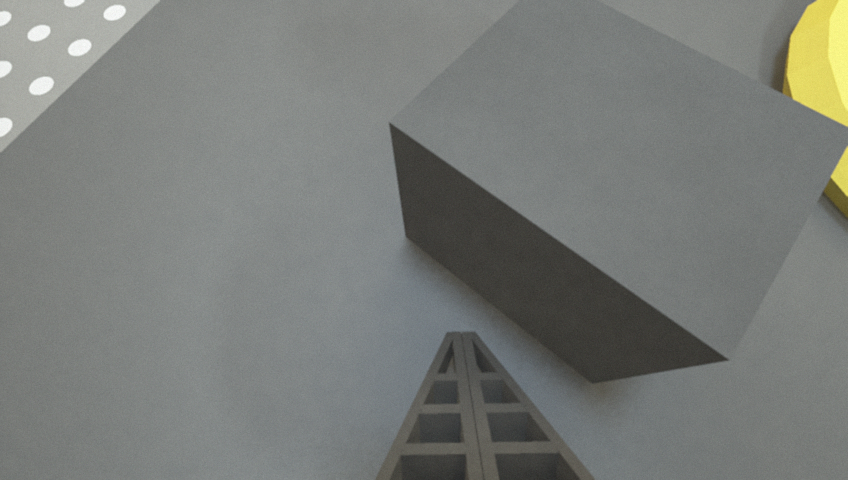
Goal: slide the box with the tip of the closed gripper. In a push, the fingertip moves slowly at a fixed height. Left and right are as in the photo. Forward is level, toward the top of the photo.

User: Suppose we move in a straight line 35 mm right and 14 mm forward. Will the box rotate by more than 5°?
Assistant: Yes

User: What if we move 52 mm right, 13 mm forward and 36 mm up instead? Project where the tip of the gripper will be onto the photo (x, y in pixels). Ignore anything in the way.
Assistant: (677, 261)

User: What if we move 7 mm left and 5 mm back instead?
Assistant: (439, 354)

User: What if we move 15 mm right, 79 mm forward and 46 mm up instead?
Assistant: (515, 37)

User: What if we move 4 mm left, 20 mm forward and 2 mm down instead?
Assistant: (445, 282)

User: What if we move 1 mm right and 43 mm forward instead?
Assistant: (459, 217)
